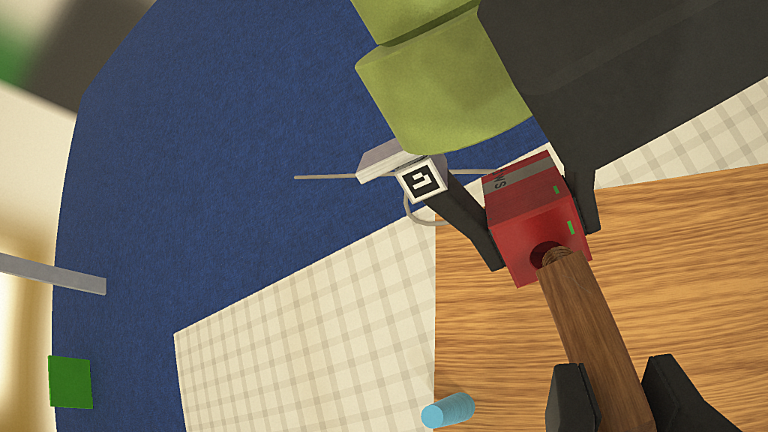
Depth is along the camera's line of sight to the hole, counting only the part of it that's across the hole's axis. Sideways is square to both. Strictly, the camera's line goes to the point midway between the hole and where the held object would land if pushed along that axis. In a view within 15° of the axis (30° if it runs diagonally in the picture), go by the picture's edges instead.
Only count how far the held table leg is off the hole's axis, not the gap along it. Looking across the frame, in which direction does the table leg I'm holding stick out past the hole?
To the right.
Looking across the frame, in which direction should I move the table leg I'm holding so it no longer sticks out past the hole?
To the left.
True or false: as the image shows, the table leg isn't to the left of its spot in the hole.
True
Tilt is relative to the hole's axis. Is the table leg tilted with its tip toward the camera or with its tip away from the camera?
It's tilted 4° with its tip away from the camera.
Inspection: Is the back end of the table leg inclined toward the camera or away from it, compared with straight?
The back end is inclined 4° toward the camera.
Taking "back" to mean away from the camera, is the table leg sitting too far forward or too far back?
too far forward
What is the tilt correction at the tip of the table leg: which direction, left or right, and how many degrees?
Right, 3°
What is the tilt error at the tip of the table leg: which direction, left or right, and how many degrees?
Left, 3°
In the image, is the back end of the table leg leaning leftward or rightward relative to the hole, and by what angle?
Rightward, 3°
